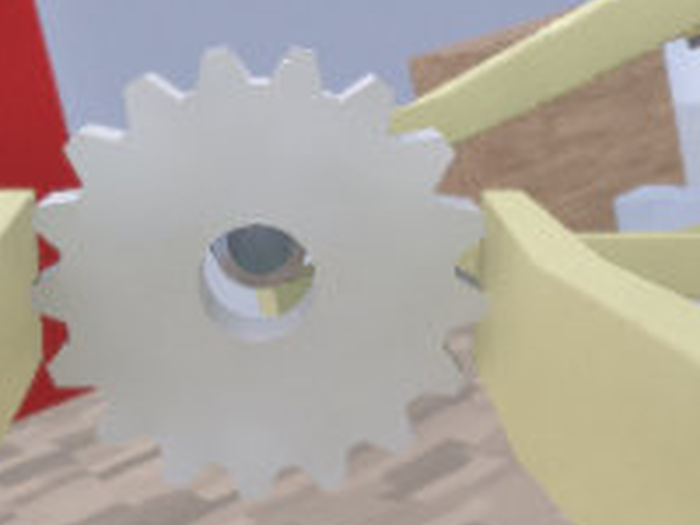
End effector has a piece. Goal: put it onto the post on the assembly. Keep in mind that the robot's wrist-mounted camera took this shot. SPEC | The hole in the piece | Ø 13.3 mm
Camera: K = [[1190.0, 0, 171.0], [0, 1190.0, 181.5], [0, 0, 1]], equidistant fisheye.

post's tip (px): [260, 242]
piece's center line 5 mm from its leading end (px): [258, 274]
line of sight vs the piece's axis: 11.9°
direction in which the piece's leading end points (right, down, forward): [0.10, -0.14, 0.99]
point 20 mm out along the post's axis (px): [260, 251]
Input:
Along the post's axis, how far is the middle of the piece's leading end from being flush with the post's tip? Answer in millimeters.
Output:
Hard to tell when looking along the axis: probably 0 to 15 mm. A side view would settle it.
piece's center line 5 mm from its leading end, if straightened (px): [259, 268]
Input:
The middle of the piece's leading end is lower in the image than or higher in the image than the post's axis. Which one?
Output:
lower
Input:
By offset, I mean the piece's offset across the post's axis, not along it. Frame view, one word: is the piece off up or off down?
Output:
down
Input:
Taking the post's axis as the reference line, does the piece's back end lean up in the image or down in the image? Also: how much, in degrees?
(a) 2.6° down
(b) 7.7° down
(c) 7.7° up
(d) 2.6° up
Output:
b
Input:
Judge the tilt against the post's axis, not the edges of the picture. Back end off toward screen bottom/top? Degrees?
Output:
Toward screen bottom, 7.7°
